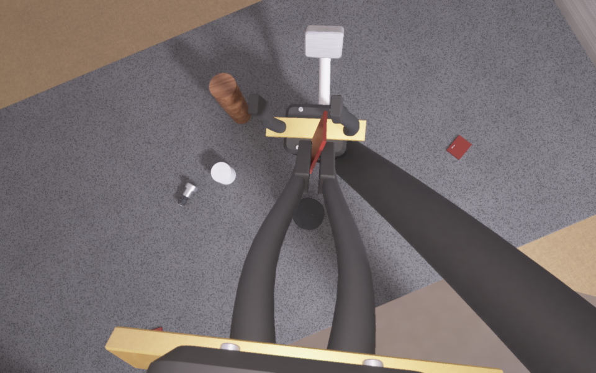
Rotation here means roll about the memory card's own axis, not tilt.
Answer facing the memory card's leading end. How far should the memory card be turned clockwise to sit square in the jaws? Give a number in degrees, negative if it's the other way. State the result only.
17
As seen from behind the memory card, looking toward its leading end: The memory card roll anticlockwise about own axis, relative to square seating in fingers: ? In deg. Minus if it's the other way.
-17
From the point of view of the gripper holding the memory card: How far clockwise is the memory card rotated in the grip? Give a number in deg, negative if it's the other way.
17
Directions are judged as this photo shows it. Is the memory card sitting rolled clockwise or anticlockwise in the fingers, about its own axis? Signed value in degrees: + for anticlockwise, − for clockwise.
-17
